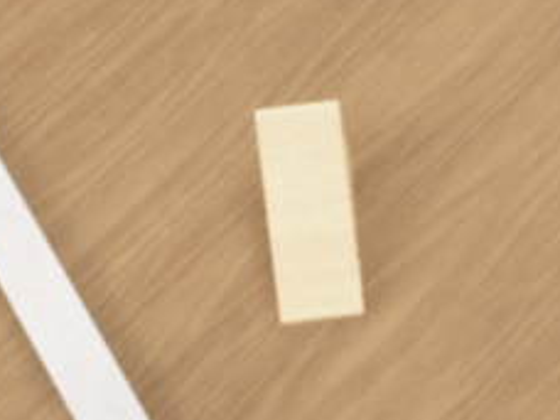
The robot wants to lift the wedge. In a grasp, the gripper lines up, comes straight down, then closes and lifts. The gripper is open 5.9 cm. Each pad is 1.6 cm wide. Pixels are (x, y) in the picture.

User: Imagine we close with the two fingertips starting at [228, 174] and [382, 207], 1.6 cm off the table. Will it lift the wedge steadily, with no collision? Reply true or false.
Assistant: true
